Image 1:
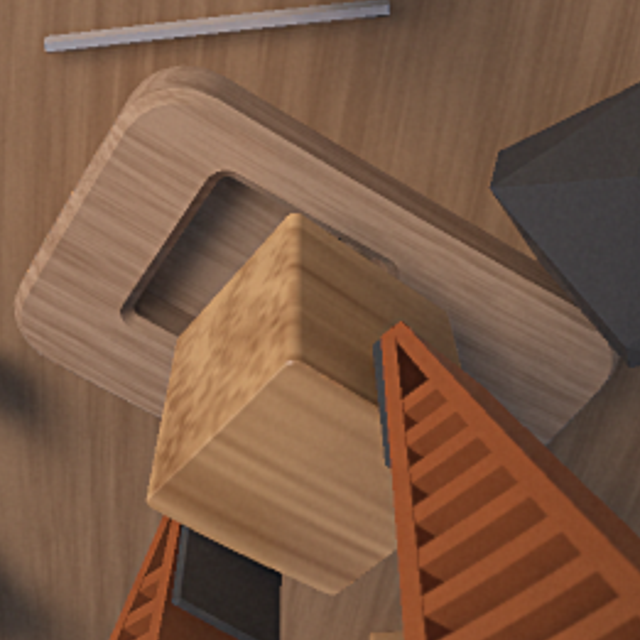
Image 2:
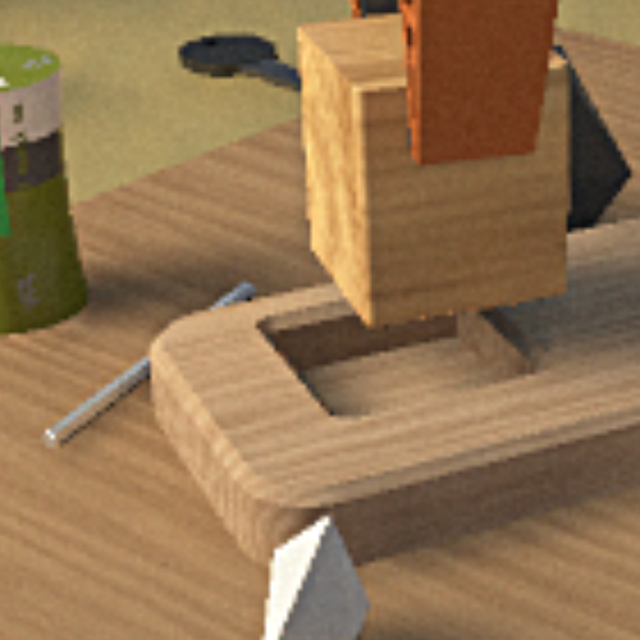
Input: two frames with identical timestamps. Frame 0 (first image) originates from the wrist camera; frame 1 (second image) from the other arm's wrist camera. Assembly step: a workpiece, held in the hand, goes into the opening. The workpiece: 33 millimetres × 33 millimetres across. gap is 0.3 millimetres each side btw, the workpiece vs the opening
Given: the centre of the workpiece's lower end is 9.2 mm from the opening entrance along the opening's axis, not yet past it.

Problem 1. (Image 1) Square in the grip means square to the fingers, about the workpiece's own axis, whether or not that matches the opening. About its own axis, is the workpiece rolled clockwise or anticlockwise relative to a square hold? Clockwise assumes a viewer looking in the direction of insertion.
anticlockwise
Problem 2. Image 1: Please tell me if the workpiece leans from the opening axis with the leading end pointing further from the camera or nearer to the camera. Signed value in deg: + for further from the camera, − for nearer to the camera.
0
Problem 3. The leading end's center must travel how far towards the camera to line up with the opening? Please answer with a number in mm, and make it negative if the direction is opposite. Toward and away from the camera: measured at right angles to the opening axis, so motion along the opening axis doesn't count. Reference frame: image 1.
0
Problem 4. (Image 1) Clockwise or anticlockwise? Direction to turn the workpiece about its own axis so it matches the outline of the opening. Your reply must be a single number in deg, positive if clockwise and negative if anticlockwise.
-5
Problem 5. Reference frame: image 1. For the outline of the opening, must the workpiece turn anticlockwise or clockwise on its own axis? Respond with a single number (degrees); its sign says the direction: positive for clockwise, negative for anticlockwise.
-5
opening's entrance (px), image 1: (256, 297)
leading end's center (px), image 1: (311, 331)
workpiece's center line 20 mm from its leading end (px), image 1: (313, 408)
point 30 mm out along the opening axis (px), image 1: (247, 408)
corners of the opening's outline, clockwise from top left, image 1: (222, 177), (391, 272), (287, 398), (127, 317)
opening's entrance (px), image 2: (402, 342)
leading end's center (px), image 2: (436, 269)
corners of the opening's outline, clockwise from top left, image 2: (265, 322), (454, 280), (544, 364), (343, 414)
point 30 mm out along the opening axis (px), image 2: (395, 168)
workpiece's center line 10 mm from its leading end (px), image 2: (435, 212)
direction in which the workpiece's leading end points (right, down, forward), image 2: [-0.02, 0.89, 0.45]
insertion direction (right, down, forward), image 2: [-0.02, 0.89, 0.46]
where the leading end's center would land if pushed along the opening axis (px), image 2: (438, 320)
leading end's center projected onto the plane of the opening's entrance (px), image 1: (311, 300)
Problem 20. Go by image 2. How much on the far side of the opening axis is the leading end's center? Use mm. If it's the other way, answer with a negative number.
+7
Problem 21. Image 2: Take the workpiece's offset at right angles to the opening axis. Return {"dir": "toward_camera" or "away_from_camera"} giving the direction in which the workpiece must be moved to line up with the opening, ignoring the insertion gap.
{"dir": "toward_camera"}
